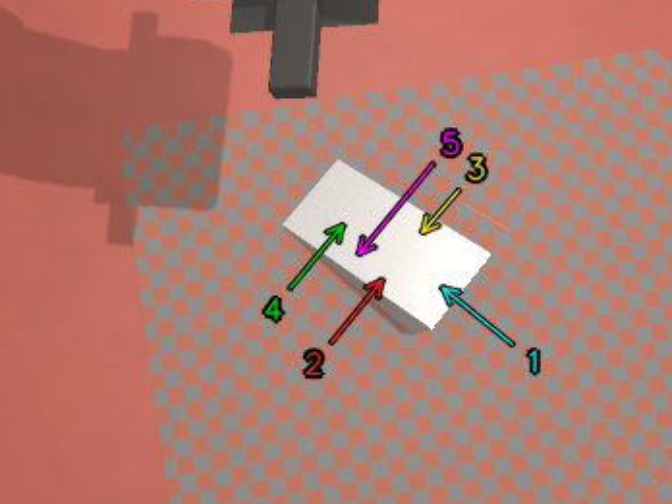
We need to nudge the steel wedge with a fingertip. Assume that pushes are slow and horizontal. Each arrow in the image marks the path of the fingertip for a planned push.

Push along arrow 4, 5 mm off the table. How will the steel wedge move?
It slides, and turns clockwise by about 25° (seen from above).
